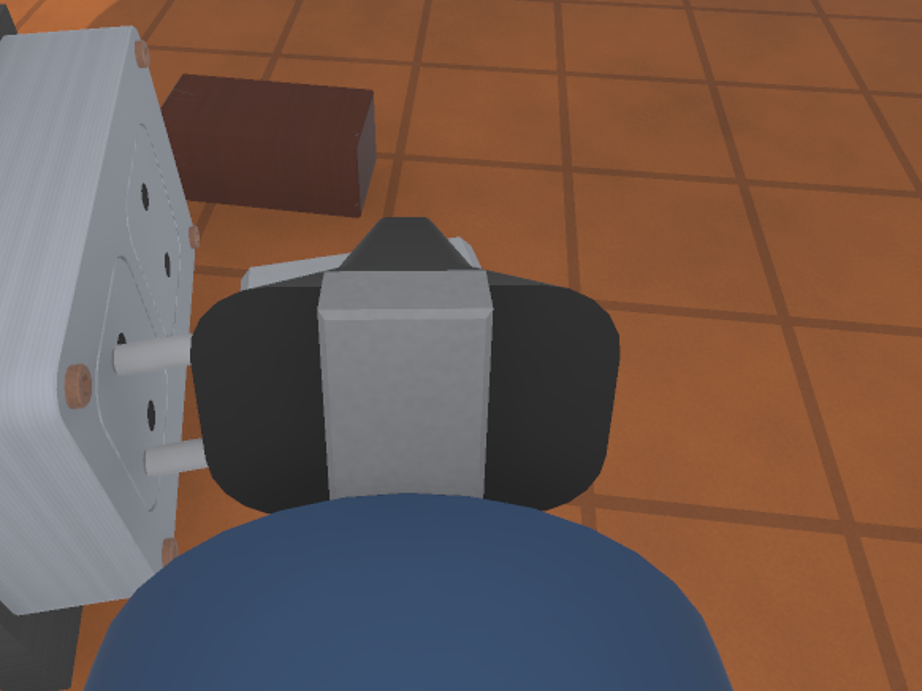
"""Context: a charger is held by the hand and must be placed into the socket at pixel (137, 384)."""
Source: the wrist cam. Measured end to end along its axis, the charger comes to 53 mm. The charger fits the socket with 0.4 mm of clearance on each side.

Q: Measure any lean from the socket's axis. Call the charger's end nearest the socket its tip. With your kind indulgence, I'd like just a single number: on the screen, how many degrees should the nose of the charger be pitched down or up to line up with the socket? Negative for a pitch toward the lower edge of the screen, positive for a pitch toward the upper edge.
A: +2°
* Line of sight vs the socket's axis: 76 degrees
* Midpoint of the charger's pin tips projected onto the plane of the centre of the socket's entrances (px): (117, 415)
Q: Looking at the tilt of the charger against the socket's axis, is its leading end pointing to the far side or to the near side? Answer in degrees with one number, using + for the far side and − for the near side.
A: 1
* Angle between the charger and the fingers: 98 degrees
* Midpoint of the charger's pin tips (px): (131, 413)
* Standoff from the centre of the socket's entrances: 2 mm
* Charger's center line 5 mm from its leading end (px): (166, 408)
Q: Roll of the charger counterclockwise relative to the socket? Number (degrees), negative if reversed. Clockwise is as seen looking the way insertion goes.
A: -18
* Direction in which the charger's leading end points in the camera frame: [-0.98, 0.14, -0.11]
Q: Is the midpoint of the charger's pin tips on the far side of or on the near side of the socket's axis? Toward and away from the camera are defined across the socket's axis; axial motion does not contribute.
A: Near side
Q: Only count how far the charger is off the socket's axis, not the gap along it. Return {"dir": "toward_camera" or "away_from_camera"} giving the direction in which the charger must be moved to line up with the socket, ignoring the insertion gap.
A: {"dir": "away_from_camera"}
